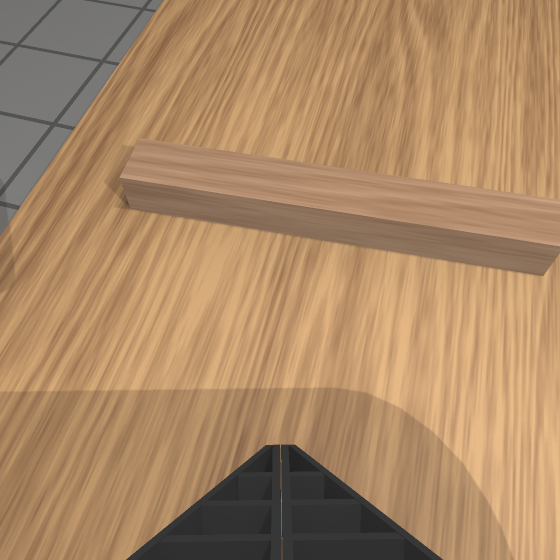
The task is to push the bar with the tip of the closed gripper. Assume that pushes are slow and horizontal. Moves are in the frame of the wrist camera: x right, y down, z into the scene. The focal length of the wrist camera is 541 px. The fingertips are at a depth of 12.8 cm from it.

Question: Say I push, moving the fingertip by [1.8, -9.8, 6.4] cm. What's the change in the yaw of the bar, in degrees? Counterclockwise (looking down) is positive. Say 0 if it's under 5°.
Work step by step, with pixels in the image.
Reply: The push goes from [280, 462] to [331, 123].
In the image, it goes mostly up.
The center of mass is at [333, 204].
The push's line passes left of the center of mass.
Pushing up, left of the center of mass, turns it clockwise.
Answer: -33

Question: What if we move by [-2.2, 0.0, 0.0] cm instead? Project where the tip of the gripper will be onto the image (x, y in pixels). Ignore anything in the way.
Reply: [188, 462]
